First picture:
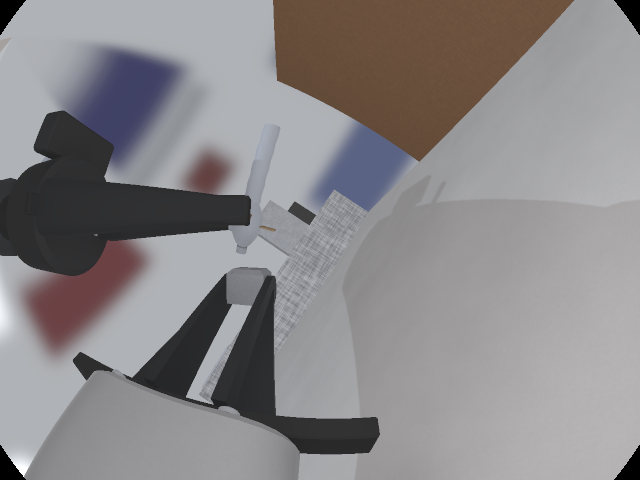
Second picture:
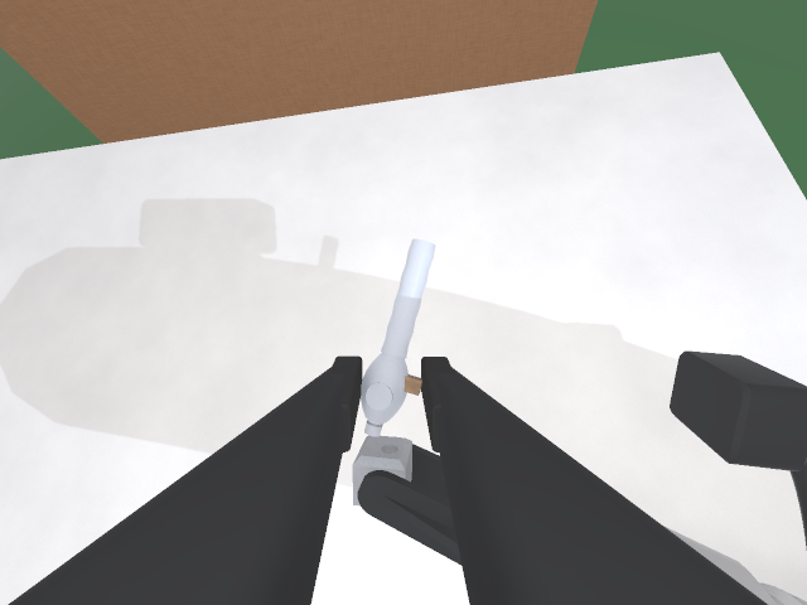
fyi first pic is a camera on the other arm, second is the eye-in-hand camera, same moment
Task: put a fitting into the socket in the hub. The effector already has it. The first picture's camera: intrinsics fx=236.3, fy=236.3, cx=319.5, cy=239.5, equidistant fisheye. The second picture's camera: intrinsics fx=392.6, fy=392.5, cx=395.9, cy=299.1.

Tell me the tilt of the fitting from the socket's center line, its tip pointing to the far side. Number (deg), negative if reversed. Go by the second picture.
-12
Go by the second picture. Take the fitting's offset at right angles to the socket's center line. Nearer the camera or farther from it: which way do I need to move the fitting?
Farther from it.
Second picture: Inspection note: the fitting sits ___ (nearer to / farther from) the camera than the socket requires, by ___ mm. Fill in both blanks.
Nearer to, 3.8 mm
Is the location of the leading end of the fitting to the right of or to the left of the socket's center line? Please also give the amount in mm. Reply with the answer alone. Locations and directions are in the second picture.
6.0 mm left
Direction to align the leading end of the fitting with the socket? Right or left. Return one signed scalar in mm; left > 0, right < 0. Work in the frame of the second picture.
-6.0
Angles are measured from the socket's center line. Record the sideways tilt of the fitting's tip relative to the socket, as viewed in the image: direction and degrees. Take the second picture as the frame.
Left, 15°
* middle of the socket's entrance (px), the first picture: (246, 268)
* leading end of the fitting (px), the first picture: (240, 252)
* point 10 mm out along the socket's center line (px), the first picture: (246, 248)
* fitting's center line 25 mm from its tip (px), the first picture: (250, 205)
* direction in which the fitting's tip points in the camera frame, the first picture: [-0.27, 0.95, 0.18]
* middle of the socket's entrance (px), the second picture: (389, 449)
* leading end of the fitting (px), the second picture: (371, 433)
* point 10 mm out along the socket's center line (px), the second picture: (389, 421)
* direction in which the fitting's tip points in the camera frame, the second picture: [-0.26, 0.96, -0.05]
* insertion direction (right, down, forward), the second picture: [-0.01, 0.99, 0.16]
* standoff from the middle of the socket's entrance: 7.8 mm
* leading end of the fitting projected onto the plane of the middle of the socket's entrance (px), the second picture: (371, 455)
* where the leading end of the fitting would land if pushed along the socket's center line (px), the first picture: (240, 267)
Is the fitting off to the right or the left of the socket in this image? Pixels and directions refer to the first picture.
The left
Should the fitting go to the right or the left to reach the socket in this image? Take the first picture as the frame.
The right
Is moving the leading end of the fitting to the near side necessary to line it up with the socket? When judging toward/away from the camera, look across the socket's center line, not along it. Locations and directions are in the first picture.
yes
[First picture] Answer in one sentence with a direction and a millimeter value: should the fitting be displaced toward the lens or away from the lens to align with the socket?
It should be displaced 6.4 mm toward the lens.
